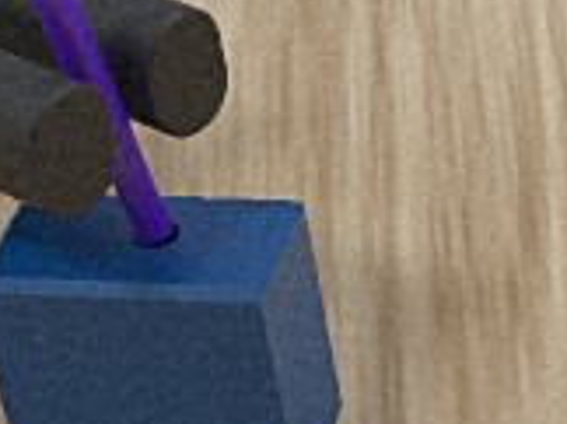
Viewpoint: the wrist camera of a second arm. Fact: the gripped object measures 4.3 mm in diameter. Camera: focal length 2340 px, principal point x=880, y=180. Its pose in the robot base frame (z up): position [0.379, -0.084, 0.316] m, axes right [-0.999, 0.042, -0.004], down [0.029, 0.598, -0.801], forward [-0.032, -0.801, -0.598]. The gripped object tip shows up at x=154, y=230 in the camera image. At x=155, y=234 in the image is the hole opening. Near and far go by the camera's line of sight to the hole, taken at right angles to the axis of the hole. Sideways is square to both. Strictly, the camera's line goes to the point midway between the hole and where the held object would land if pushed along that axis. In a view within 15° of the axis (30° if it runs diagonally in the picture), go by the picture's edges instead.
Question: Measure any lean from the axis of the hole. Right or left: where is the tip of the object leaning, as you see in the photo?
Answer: right

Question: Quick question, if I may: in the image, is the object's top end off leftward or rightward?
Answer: It is off 7° leftward.

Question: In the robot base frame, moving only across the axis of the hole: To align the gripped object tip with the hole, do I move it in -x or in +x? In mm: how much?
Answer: 0.0 mm

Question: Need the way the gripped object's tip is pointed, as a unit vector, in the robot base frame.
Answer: [-0.09, -0.12, -0.99]

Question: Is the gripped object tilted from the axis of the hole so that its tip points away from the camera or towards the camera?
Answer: Away

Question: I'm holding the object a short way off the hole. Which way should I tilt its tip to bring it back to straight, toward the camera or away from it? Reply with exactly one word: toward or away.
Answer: toward

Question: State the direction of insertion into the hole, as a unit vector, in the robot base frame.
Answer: [0.00, 0.00, -1.00]

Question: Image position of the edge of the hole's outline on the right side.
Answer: x=176, y=229

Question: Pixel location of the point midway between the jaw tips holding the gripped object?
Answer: x=136, y=112

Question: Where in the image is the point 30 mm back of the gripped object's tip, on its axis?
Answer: x=68, y=31

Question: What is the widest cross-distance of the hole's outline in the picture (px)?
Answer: 43 px

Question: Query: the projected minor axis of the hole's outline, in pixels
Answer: 24 px

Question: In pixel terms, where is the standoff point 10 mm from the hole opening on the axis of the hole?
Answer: x=138, y=163

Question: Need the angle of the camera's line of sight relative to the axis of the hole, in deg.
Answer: 54°

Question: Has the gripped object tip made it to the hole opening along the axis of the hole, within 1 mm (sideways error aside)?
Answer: Yes

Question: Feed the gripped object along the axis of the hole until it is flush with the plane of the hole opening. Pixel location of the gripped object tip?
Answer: x=155, y=234
